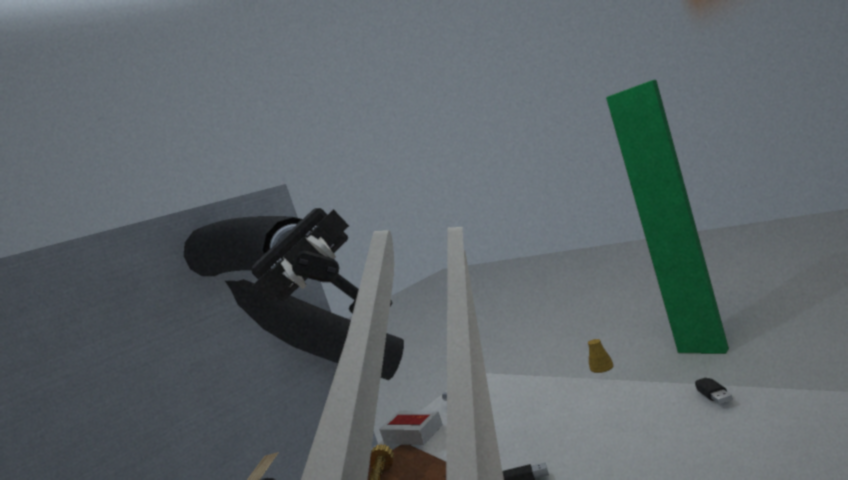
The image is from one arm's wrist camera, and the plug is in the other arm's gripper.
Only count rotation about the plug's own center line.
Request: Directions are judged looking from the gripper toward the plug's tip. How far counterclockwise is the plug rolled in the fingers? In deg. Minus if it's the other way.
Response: -29
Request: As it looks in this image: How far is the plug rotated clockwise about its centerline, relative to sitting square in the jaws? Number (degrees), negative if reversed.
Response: -29
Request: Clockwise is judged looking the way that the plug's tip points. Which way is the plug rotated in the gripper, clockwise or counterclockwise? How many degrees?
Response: 29° clockwise
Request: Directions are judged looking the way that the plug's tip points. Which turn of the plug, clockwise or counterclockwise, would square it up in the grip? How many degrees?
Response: 29° counterclockwise
